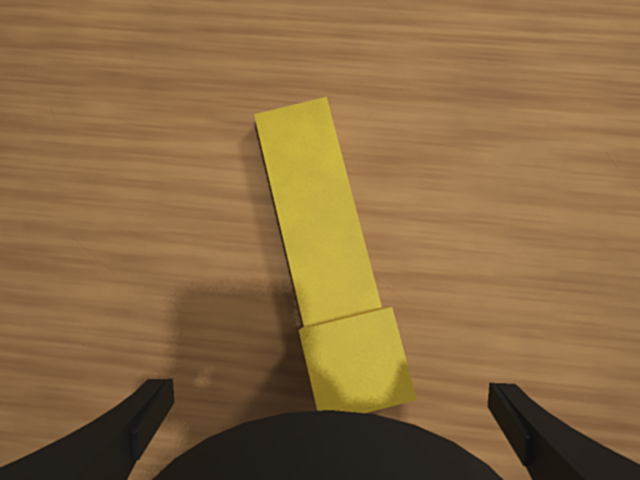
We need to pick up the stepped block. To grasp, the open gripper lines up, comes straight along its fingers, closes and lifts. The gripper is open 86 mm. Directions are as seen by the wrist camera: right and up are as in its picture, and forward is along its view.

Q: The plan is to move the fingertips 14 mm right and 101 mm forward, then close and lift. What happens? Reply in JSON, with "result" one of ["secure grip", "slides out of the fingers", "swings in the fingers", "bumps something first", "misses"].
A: {"result": "secure grip"}

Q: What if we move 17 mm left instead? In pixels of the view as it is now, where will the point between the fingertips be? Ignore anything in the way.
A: (266, 392)

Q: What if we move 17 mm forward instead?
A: (328, 374)

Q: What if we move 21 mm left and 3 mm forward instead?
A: (256, 388)

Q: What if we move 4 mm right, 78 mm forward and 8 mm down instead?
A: (334, 351)
